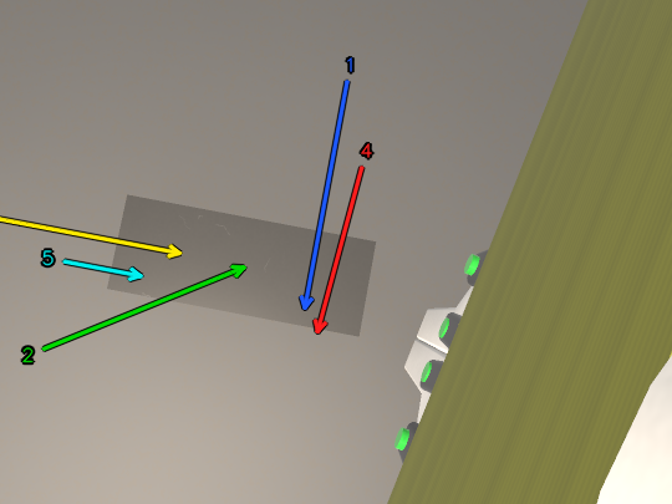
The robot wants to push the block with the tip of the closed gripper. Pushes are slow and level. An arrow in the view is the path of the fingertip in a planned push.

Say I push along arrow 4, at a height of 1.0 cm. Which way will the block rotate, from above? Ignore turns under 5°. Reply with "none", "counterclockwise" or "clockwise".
clockwise
